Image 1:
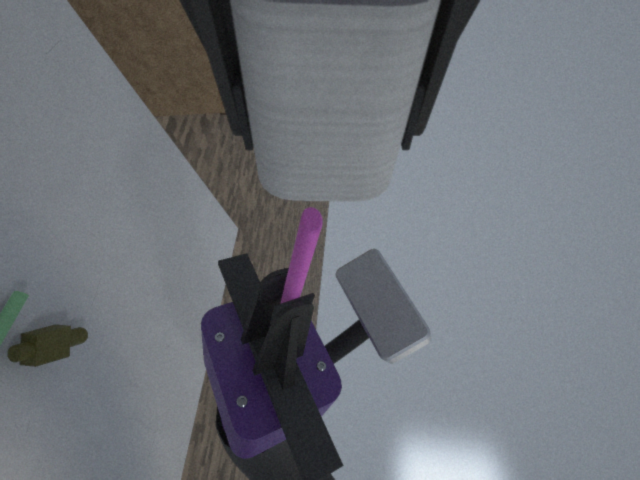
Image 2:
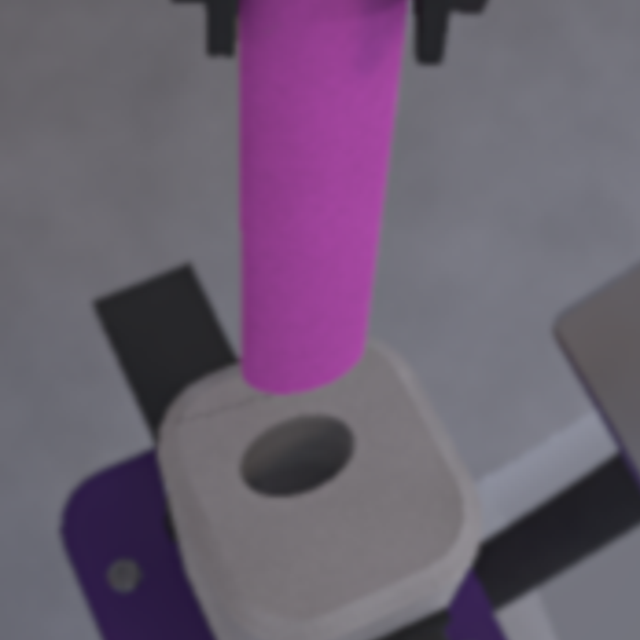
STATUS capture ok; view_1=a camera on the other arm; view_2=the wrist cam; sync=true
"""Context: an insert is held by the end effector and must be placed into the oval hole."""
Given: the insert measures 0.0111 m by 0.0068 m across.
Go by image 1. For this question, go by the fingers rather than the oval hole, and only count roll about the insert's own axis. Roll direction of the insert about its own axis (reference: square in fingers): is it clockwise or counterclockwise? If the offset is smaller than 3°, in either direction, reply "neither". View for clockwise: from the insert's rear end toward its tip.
counterclockwise
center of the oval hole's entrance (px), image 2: (297, 455)

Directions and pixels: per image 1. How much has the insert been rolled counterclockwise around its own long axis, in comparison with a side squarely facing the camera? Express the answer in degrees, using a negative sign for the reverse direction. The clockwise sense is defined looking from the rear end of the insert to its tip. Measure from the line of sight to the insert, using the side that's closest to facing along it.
-11
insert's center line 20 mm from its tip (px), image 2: (312, 201)
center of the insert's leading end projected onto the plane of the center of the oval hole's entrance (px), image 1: (313, 159)
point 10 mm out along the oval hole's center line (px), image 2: (299, 420)

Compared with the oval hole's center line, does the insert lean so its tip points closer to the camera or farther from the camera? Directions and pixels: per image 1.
farther

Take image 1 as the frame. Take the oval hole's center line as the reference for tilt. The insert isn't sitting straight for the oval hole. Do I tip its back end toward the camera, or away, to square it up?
Away
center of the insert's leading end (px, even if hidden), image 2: (303, 360)
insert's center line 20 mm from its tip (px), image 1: (301, 257)
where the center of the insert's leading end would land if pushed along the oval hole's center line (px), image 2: (297, 455)
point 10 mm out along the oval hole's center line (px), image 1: (312, 186)

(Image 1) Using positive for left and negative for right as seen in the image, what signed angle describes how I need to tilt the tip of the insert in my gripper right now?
10°

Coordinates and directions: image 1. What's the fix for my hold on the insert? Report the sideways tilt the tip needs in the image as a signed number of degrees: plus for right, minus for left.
-10°

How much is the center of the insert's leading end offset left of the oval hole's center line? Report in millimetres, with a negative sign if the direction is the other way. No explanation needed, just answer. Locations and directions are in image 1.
0
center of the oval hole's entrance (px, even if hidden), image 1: (313, 158)
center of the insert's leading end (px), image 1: (312, 218)
